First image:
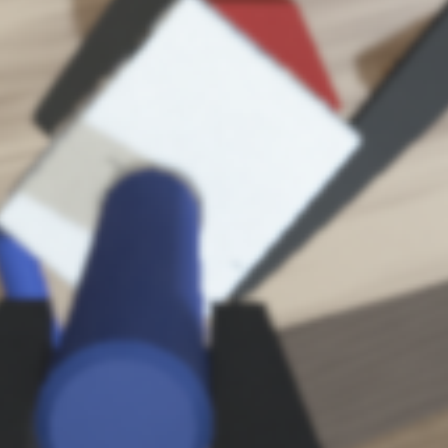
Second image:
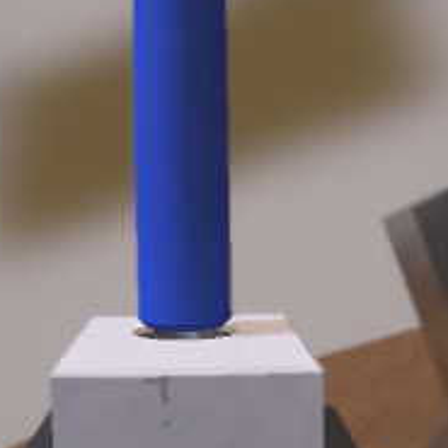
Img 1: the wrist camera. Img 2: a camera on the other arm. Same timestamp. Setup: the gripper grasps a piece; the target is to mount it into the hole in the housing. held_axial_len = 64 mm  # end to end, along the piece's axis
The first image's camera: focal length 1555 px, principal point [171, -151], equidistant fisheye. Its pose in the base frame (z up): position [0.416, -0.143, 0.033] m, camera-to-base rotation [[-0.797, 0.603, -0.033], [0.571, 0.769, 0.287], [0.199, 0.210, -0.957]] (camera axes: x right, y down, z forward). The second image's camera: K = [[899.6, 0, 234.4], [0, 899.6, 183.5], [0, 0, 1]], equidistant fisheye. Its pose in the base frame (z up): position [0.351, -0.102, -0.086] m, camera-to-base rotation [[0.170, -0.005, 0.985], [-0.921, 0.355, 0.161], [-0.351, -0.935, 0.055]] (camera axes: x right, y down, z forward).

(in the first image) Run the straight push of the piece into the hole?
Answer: Yes. It's lined up and straight, so slide it straight in.
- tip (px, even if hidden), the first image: [150, 214]
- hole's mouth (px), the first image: [150, 213]
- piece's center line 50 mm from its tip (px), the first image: [132, 357]
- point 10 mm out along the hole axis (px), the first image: [147, 233]
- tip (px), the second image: [185, 325]
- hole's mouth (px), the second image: [185, 331]
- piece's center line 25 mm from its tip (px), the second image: [180, 60]
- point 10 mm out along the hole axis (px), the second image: [183, 225]
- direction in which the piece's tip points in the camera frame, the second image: [0.02, 1.00, 0.00]
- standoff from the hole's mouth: 0.5 mm
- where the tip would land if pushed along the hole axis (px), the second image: [185, 331]
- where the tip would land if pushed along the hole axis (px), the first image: [150, 213]
